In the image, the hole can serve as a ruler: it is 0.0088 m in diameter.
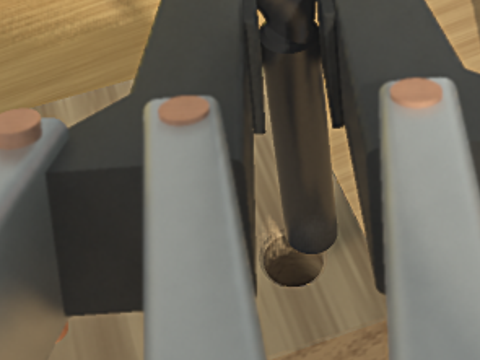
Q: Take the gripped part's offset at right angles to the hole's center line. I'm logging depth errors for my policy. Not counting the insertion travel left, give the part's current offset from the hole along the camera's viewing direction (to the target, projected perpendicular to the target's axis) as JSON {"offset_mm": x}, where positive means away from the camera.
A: {"offset_mm": 3.4}
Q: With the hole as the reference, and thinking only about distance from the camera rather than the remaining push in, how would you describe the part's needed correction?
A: Closer to the camera
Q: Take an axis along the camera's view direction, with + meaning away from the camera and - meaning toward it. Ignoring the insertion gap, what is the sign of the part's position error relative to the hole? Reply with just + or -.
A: +
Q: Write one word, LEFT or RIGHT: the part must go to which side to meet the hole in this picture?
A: LEFT
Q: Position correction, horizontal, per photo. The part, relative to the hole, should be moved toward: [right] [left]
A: Left
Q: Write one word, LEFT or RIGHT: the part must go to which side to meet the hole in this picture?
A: LEFT
